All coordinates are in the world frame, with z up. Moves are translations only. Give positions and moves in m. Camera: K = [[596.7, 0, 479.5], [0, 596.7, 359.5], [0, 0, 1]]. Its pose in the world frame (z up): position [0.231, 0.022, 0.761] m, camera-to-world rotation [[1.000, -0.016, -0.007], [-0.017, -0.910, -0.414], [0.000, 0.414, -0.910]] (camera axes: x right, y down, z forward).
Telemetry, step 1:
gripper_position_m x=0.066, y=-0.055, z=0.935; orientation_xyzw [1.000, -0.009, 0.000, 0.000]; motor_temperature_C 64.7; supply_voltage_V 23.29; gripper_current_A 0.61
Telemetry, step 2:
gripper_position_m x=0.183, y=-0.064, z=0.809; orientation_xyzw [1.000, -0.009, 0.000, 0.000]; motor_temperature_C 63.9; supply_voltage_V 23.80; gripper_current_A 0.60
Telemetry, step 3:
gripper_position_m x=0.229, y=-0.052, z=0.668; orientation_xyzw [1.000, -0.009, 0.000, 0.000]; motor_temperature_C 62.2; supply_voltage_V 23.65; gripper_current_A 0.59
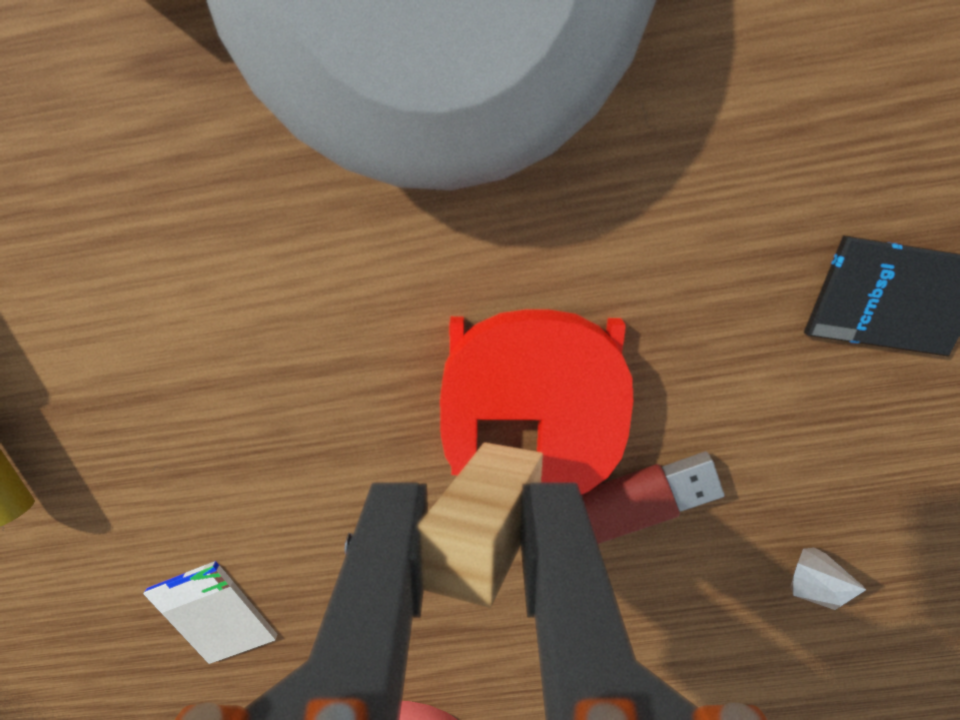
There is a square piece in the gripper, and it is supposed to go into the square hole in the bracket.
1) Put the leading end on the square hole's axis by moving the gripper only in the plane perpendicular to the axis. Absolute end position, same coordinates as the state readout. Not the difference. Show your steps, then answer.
Now at x=0.229, y=-0.052, z=0.668
Move by x=0.000, y=0.001, z=0.000
x: 0.229 + 0.000 = 0.229
y: -0.052 + 0.001 = -0.051
z: 0.668 + 0.000 = 0.668
Final answer: x=0.229, y=-0.051, z=0.668
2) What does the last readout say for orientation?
[1.000, -0.009, 0.000, 0.000]
